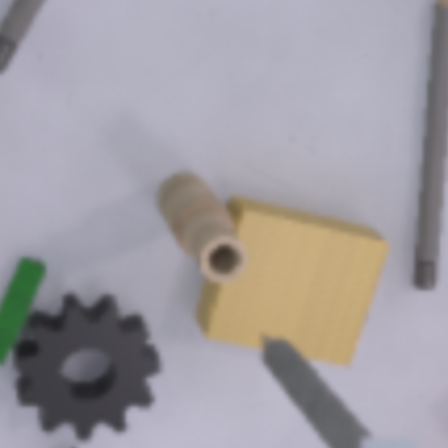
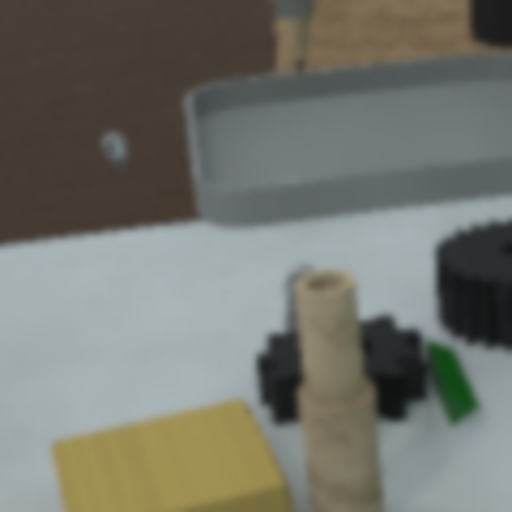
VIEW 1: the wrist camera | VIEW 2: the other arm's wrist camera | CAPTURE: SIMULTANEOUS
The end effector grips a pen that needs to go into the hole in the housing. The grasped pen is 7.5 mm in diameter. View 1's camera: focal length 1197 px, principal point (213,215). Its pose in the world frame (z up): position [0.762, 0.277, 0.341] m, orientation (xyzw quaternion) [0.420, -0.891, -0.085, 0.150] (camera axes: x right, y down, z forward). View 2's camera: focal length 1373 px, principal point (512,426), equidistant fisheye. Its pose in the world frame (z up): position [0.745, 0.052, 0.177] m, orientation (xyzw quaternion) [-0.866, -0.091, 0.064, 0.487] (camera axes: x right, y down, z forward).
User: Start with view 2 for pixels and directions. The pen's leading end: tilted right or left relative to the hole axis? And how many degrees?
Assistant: right, 1°
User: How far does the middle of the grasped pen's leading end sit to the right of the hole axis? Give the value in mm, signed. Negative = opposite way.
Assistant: -1
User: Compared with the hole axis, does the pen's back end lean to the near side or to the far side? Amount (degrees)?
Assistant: near side, 3°
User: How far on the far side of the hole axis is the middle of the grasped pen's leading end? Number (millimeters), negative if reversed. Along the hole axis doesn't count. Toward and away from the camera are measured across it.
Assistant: 3
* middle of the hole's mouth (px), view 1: (224,260)
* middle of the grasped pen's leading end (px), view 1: (262,335)
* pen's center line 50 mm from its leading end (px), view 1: (338,427)
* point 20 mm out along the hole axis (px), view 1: (241,286)
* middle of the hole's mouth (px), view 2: (325,281)
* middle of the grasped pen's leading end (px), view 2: (301,72)
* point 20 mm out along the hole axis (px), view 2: (316,190)
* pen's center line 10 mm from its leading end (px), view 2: (296,23)
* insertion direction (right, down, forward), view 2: [0.02, 0.86, 0.52]
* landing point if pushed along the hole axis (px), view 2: (319,276)
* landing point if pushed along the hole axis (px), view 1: (222,272)
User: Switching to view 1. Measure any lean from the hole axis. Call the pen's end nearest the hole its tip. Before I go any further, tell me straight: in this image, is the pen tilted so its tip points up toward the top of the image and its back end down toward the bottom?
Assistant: No
